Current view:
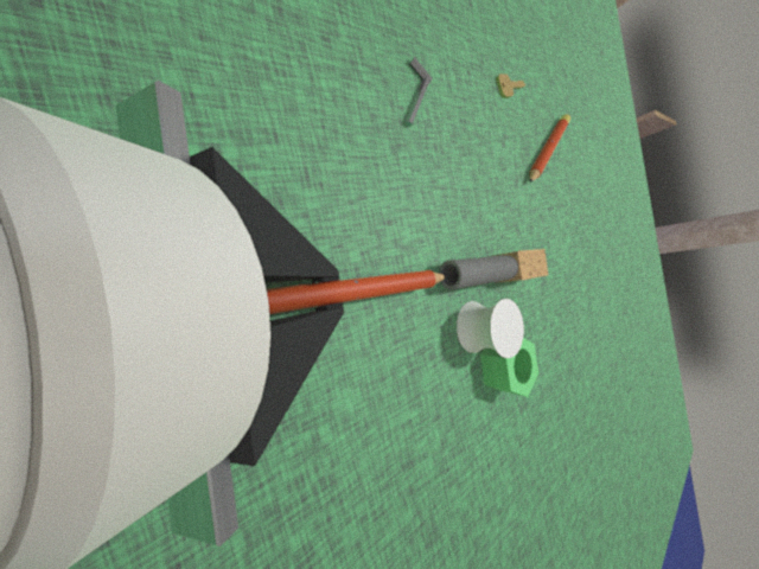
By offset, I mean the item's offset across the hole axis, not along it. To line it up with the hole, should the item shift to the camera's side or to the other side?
the camera's side

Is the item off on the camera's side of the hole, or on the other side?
the other side

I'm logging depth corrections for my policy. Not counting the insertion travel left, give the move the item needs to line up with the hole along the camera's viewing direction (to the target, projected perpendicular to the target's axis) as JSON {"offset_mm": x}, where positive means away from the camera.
{"offset_mm": -1.4}
